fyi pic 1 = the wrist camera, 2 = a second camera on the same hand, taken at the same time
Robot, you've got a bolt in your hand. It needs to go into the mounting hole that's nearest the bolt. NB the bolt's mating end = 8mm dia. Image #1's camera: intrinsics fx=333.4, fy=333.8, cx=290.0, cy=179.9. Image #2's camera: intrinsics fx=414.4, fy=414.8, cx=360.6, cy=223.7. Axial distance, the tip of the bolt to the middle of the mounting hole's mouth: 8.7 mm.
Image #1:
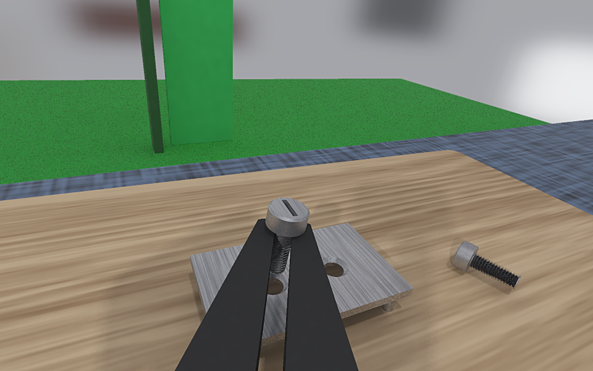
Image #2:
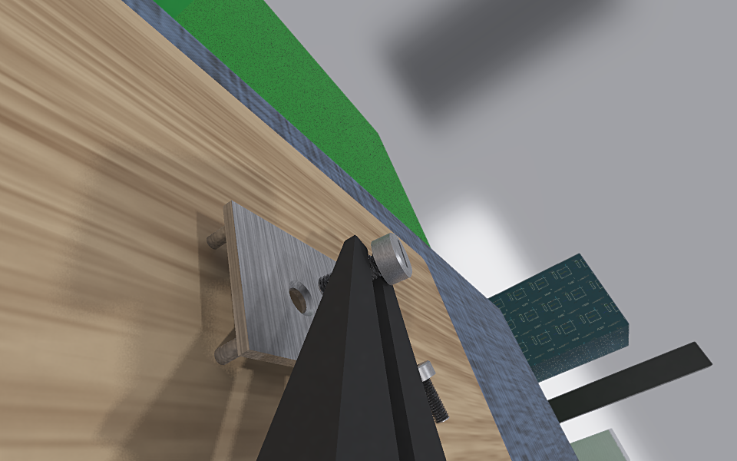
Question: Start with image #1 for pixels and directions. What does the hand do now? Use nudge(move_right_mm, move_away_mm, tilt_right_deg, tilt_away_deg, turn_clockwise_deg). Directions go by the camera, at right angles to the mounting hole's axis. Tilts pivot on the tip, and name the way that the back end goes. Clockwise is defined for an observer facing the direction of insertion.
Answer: nudge(-0.7, 0.7, -6, 0, 0)
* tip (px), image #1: [275, 267]
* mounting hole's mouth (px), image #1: [272, 282]
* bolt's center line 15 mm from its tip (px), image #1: [282, 238]
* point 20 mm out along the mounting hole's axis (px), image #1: [275, 243]
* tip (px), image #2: [323, 288]
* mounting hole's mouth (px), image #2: [301, 297]
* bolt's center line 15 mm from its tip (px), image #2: [363, 270]
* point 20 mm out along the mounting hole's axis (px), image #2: [350, 269]
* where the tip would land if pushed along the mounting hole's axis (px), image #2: [303, 300]
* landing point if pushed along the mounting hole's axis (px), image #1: [274, 284]
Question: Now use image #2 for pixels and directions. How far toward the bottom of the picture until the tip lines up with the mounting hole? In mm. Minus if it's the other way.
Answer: -1.0
